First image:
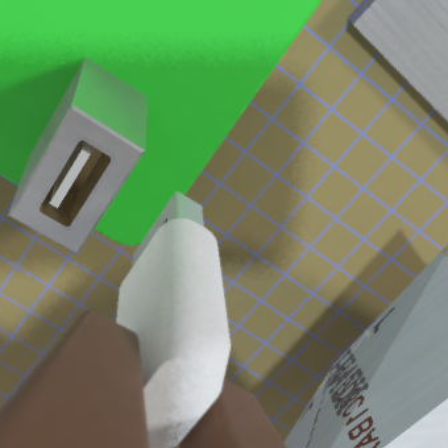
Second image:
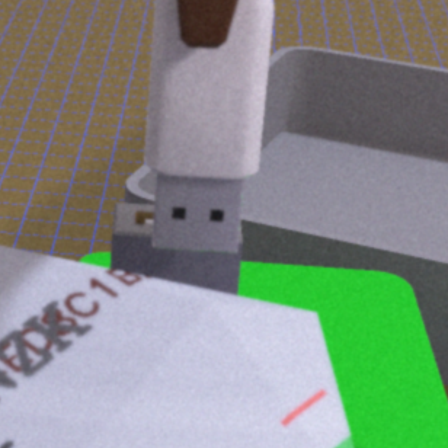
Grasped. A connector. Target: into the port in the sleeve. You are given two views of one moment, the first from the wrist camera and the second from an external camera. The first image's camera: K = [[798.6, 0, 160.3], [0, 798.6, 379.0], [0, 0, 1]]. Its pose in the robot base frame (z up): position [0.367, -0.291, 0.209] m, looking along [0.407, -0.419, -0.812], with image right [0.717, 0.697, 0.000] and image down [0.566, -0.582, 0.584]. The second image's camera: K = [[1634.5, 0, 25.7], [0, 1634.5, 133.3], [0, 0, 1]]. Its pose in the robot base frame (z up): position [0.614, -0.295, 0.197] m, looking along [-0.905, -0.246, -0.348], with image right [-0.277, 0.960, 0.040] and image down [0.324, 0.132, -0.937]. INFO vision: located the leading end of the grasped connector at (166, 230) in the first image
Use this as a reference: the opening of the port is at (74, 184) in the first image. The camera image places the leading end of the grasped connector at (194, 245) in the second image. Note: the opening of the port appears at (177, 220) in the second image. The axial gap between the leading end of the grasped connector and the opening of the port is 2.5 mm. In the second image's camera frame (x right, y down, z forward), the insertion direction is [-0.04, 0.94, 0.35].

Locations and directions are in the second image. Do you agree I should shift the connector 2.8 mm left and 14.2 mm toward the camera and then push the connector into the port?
Not yet. That move goes the wrong way. Move the connector 2.8 mm left and 14.2 mm away from the camera. Then push it straight in.
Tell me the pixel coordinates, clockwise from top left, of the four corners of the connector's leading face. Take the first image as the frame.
(176, 189), (202, 205), (158, 269), (132, 255)
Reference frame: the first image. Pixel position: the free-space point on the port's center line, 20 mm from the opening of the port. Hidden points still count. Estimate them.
(60, 247)
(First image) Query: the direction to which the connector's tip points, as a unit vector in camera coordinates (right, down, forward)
[0.00, -0.58, 0.81]
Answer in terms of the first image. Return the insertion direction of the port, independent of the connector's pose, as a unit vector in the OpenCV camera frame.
[0.00, -0.58, 0.81]
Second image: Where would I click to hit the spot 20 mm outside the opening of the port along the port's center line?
(187, 95)
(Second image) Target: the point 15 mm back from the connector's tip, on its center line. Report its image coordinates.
(202, 146)
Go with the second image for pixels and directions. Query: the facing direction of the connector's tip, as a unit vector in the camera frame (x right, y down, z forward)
[-0.04, 0.94, 0.35]
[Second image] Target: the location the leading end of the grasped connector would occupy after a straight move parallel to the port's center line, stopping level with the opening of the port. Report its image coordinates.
(192, 261)
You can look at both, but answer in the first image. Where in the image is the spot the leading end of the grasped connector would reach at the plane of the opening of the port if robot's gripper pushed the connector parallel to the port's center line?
(166, 223)
